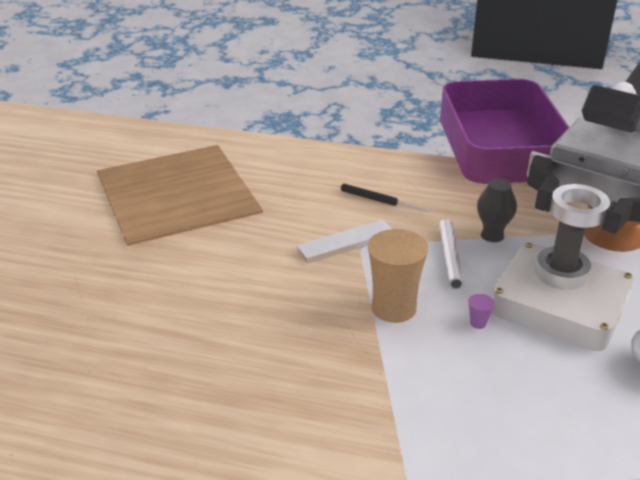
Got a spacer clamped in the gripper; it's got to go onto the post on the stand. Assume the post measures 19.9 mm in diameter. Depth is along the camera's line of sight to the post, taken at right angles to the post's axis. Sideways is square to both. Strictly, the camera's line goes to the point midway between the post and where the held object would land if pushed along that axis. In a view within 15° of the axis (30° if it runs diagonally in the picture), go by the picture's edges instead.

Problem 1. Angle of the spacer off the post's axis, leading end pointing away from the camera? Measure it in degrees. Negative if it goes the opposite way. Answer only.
0
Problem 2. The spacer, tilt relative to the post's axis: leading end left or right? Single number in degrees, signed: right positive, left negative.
0
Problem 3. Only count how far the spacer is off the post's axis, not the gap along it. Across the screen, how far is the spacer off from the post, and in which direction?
2 mm to the right
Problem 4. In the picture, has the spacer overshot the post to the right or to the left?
It has overshot to the right.
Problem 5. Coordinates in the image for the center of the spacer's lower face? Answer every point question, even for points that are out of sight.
(578, 212)
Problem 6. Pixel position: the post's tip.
(572, 224)
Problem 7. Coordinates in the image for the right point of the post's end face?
(585, 226)
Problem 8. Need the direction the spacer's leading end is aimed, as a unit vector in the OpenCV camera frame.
[0.01, 0.81, 0.59]
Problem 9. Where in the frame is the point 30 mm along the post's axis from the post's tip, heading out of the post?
(579, 191)
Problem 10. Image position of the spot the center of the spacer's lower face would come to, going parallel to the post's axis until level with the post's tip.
(575, 223)
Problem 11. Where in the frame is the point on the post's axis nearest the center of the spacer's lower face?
(574, 212)
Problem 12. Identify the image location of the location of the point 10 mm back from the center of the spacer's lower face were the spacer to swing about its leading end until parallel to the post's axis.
(580, 201)
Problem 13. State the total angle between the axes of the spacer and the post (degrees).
0
